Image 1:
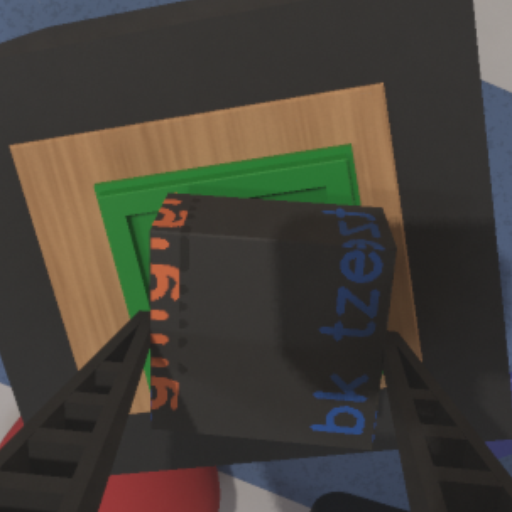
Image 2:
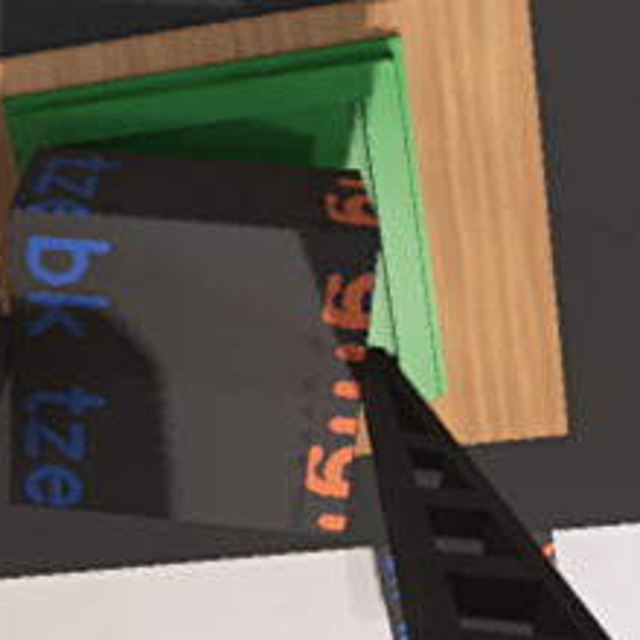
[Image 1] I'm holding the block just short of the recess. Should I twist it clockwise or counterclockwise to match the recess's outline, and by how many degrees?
Counterclockwise, 13.3 degrees.

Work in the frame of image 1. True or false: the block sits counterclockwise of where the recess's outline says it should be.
False.

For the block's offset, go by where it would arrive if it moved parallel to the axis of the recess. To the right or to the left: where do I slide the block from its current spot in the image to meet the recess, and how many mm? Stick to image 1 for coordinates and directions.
To the left, 7.2 mm

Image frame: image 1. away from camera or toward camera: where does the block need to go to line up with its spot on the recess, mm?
away from camera, 4.4 mm

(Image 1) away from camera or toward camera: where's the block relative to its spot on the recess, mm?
toward camera, 4.4 mm
